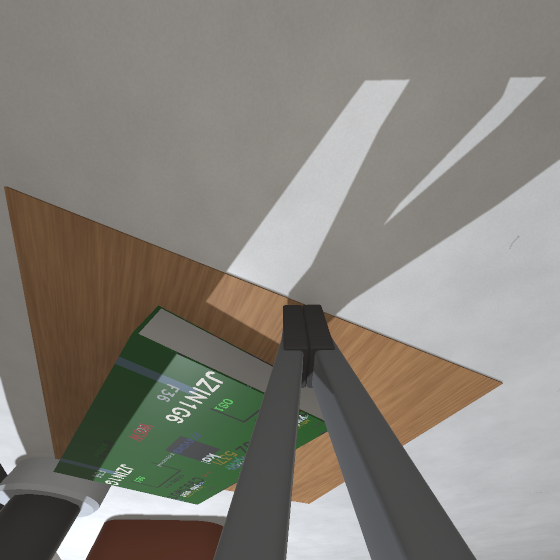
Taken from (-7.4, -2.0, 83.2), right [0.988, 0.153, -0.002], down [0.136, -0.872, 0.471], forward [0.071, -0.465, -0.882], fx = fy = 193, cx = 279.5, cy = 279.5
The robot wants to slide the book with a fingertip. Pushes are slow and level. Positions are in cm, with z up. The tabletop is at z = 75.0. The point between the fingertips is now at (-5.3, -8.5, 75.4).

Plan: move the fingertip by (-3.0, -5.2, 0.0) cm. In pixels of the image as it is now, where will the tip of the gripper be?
(238, 380)

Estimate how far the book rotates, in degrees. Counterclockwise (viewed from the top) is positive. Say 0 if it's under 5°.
0
